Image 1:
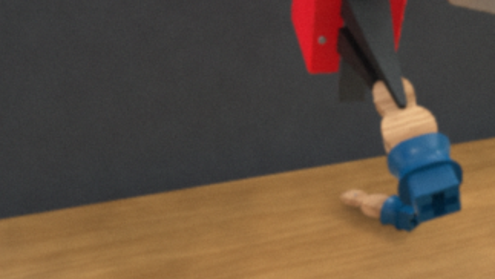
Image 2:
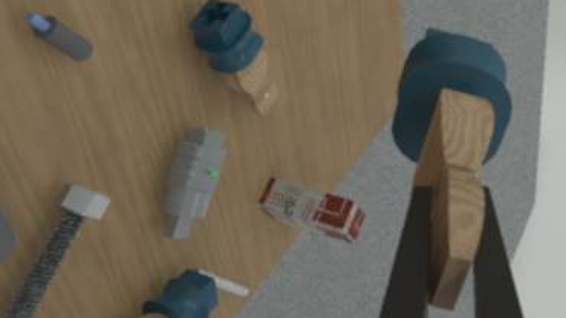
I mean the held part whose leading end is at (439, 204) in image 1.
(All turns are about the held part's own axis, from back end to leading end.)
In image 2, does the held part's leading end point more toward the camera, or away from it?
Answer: Away
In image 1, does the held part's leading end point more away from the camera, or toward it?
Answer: Toward
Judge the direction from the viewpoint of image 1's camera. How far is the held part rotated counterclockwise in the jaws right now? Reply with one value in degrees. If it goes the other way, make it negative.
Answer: 16
